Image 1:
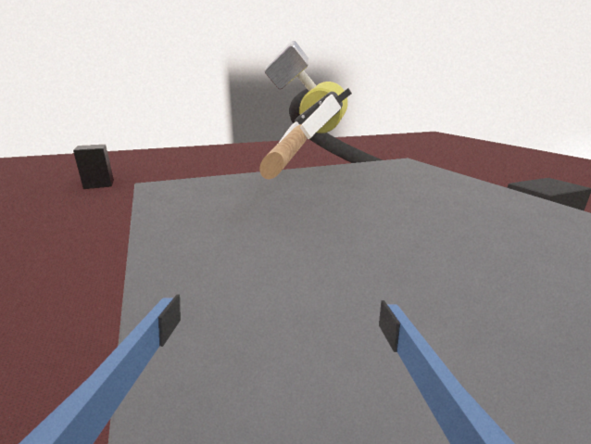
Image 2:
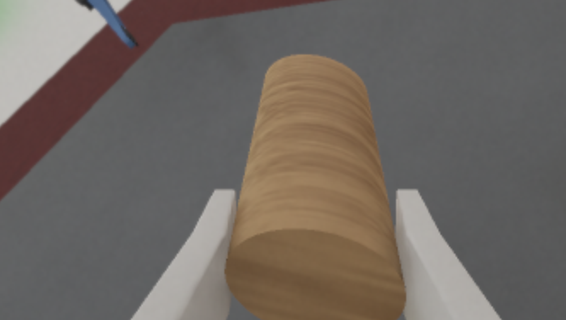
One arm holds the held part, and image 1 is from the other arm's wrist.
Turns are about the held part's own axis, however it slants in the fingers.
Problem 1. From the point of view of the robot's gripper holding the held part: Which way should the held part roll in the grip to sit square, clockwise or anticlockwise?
anticlockwise
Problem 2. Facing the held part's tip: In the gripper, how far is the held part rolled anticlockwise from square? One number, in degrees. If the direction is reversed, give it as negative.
16.3
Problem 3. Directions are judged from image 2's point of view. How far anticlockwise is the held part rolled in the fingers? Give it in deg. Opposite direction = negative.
-16.3
